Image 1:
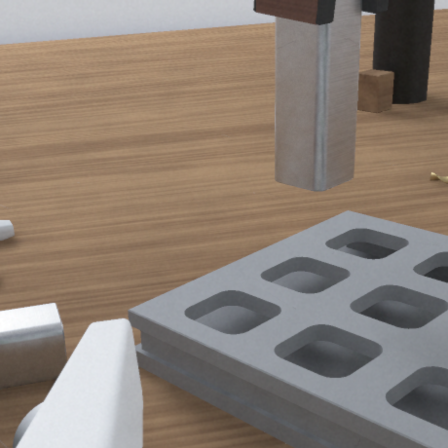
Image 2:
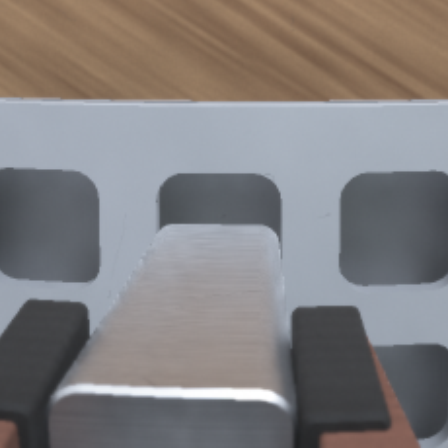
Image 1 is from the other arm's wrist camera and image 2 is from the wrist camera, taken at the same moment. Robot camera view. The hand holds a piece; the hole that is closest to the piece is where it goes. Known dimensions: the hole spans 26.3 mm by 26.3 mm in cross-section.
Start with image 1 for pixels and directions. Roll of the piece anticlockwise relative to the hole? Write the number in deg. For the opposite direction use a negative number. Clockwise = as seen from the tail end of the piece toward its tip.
0

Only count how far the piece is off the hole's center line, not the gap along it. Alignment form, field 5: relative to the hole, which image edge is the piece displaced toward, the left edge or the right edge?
Right edge

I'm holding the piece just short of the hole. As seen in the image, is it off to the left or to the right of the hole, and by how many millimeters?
To the right, 2.3 mm

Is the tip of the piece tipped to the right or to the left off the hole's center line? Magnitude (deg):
0°
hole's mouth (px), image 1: (305, 274)
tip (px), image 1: (314, 179)
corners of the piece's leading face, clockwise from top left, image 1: (272, 181), (308, 167), (356, 177), (319, 192)
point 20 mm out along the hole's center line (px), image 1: (306, 222)
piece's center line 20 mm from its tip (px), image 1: (315, 121)
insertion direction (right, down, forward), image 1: [0.05, 0.91, 0.42]
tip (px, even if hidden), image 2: (217, 283)
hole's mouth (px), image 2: (218, 234)
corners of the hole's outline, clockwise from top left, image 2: (156, 172), (281, 173), (281, 294), (157, 292)
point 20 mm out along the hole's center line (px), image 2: (213, 254)
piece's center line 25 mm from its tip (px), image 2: (208, 326)
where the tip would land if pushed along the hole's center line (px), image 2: (225, 242)
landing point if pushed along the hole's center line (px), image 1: (311, 274)
